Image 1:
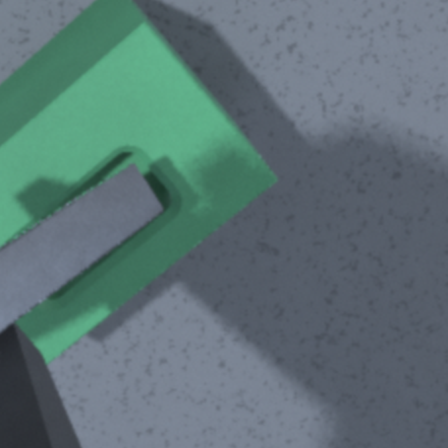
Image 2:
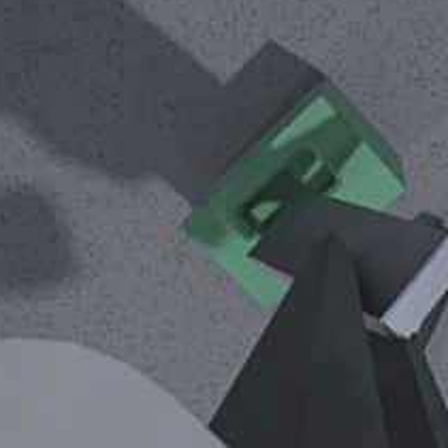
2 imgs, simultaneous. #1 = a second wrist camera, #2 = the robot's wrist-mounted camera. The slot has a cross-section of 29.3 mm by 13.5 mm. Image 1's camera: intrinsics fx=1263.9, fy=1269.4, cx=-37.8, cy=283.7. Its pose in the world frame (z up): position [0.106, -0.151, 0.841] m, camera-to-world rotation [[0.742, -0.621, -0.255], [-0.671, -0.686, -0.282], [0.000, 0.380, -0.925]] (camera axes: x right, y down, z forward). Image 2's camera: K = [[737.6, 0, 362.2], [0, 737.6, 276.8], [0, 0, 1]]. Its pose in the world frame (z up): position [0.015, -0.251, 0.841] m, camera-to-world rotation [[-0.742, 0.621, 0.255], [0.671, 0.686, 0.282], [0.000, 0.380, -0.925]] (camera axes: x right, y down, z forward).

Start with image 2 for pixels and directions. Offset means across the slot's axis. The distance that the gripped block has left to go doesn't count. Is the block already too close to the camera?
No

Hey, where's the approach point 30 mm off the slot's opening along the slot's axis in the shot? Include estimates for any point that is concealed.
[275, 231]

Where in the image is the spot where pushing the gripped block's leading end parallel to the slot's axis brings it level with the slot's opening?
[288, 218]

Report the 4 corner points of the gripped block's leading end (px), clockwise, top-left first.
[303, 190], [320, 209], [265, 272], [247, 254]

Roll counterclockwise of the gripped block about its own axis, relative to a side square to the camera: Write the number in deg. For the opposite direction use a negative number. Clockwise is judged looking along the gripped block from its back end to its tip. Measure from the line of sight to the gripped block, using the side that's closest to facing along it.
-22.0

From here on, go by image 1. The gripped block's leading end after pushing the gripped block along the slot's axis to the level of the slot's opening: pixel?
[88, 196]

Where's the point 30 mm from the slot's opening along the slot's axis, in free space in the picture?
[107, 297]

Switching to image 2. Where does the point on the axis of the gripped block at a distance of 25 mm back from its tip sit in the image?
[332, 250]

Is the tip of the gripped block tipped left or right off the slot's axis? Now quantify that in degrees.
left, 31.0 degrees

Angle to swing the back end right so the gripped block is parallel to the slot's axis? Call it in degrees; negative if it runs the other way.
-31.0

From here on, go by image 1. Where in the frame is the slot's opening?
[89, 230]

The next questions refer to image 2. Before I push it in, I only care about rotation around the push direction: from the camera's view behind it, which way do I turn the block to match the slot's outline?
Counterclockwise

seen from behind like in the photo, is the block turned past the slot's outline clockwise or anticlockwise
clockwise

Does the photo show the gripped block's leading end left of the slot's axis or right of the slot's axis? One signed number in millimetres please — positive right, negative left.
2.3

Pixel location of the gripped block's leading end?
[284, 231]

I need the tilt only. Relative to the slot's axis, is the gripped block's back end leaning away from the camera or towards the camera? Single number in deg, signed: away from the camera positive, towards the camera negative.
-17.1

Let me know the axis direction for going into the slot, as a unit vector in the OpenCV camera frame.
[0.00, -0.38, 0.93]

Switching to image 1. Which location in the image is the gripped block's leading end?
[95, 218]

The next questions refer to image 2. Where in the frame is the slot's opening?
[286, 197]

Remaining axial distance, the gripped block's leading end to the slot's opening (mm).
11.7 mm

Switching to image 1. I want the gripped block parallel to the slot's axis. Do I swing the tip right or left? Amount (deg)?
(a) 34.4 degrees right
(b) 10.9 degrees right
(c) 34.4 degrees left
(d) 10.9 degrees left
c

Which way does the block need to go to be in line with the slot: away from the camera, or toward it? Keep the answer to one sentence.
It needs to go away from the camera.

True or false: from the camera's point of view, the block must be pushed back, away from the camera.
True
